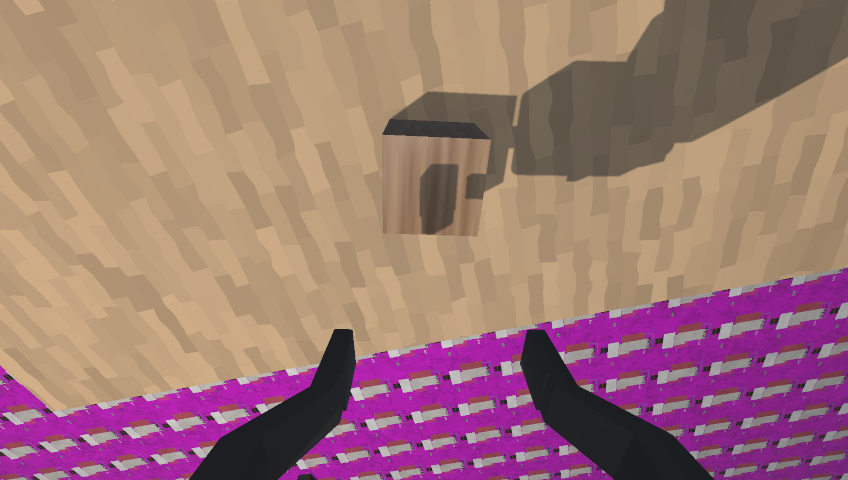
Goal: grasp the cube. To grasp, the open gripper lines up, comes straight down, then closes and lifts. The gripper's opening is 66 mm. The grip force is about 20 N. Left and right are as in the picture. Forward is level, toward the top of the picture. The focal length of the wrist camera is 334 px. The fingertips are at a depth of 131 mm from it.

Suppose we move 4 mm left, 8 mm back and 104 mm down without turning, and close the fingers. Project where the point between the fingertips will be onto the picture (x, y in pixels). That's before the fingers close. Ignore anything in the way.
(424, 241)

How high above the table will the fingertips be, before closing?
25 mm

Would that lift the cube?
No.

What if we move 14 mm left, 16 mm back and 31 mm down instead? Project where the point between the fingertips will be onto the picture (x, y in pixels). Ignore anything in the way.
(407, 324)

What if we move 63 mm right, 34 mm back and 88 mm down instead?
(523, 285)

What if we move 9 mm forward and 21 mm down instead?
(436, 296)

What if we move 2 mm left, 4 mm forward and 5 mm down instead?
(433, 330)
